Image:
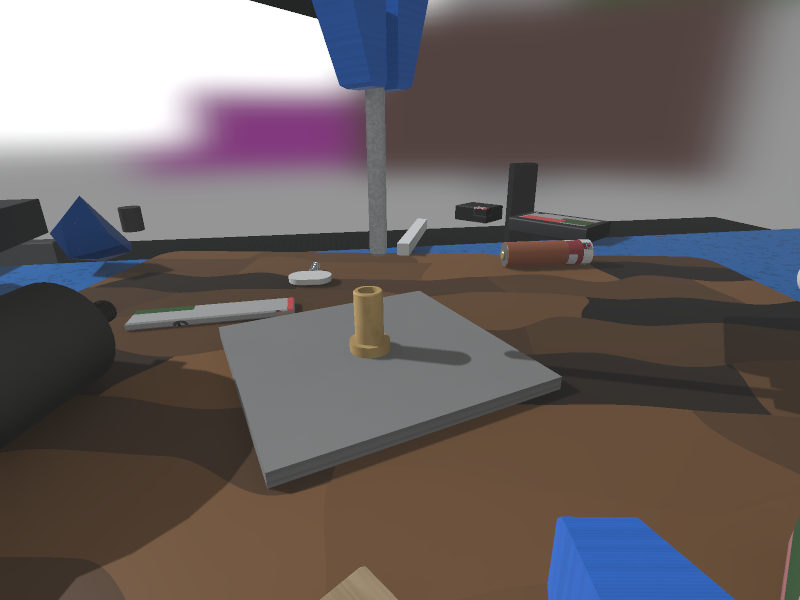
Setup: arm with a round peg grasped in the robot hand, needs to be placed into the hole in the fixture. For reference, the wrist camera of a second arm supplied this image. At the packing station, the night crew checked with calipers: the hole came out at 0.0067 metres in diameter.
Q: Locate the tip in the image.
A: [378, 254]
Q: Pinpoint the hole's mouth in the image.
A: [368, 290]
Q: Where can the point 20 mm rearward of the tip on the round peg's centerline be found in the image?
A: [377, 192]
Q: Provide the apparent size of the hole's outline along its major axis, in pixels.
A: 21
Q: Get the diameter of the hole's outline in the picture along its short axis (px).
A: 7
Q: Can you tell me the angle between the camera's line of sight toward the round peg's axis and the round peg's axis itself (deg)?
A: 75
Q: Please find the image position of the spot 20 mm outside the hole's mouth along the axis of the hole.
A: [365, 228]
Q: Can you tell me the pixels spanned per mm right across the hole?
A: 3.1
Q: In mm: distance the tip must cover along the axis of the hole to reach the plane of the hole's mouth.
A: 10 mm
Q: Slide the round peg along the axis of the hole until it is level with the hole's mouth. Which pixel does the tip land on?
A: [379, 284]
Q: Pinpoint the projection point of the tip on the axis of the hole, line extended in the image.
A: [366, 259]
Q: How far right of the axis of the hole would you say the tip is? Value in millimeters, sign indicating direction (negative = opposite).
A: 4
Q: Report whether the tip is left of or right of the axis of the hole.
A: Right
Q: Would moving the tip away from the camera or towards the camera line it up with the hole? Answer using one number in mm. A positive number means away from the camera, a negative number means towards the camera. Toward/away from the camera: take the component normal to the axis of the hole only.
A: -6
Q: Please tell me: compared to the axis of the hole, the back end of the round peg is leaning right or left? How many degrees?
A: 0 degrees
